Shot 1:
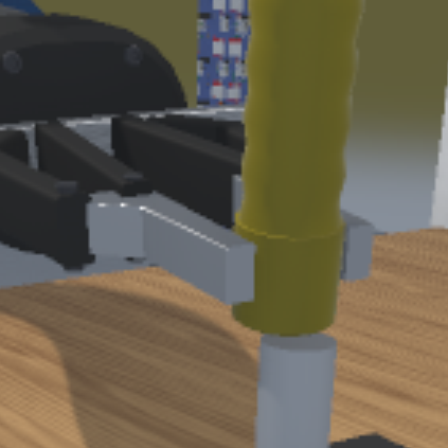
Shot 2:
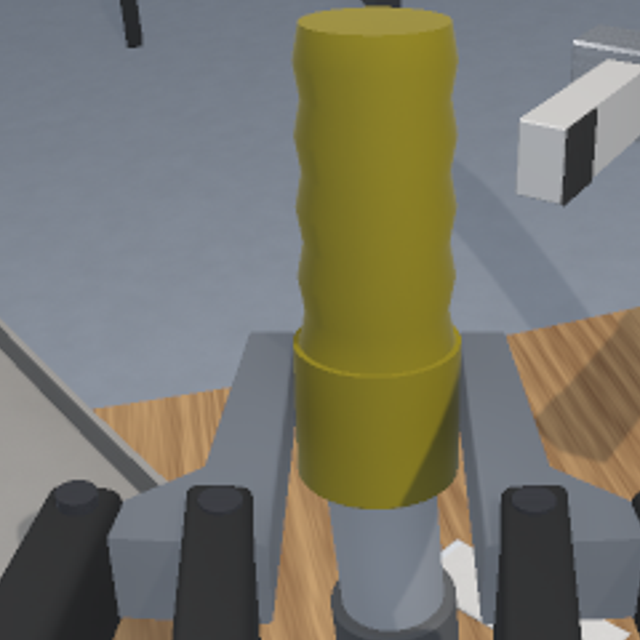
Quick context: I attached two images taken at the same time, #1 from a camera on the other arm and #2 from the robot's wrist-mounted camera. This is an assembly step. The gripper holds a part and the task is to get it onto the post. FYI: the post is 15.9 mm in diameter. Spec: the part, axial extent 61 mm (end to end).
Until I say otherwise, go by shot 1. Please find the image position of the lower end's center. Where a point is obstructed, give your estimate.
[283, 314]
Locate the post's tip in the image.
[298, 340]
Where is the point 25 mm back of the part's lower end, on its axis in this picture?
[292, 192]
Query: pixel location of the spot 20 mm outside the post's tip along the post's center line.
[305, 239]
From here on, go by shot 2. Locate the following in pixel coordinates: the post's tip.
[378, 461]
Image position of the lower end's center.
[378, 466]
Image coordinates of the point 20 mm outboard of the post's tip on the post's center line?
[366, 346]
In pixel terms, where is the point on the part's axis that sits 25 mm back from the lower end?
[376, 301]
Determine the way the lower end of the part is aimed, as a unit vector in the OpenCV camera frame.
[0.01, 0.97, 0.23]
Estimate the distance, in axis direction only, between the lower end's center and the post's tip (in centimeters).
0.39
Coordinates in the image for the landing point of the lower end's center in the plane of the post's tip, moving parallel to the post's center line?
[380, 487]
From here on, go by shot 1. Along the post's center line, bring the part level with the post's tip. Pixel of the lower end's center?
[282, 332]
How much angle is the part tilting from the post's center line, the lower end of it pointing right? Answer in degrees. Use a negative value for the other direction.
-1
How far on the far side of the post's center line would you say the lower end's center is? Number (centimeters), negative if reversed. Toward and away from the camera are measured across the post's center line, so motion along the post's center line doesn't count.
0.48
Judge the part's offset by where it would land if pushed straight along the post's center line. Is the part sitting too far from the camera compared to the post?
Yes
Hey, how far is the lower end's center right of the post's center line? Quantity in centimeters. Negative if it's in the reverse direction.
-0.35
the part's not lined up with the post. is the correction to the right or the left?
to the right
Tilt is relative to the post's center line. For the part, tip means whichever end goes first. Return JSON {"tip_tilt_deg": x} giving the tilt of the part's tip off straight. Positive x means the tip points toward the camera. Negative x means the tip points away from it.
{"tip_tilt_deg": -9}
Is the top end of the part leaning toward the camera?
Yes
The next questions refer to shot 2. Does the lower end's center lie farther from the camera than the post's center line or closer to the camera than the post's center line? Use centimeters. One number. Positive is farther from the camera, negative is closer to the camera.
-0.59
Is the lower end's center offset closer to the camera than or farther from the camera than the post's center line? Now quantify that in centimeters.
0.59 cm closer
